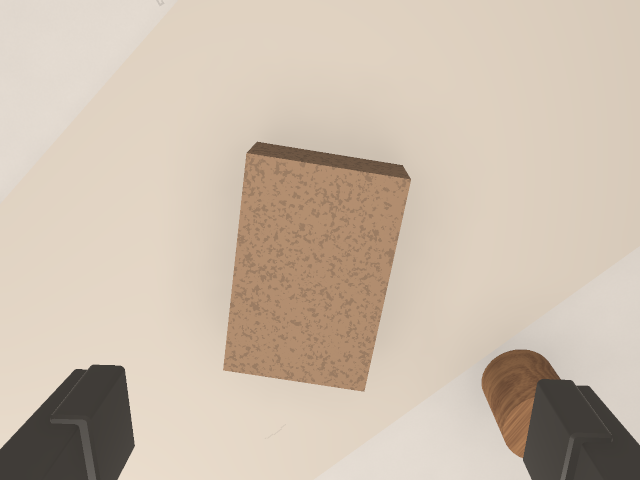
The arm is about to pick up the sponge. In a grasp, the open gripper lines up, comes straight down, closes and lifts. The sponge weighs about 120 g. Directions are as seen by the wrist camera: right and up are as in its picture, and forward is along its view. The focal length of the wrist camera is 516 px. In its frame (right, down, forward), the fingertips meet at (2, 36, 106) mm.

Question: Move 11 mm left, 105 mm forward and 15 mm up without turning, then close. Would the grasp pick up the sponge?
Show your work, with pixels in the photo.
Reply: Open fingertips: (197, 289) and (397, 294)
Their height above the table: 20 mm
Way in: clear.
The fingers overlap it by 6 mm from their tips.
Width at the pads: 63 mm
Once gripped, the pads press on it about 5° from head-on.
Weight: about 120 g
Center of mass: (311, 269), 8 mm horizontally from the middle of where it's gripped
The pads can hold that.
Answer: Yes
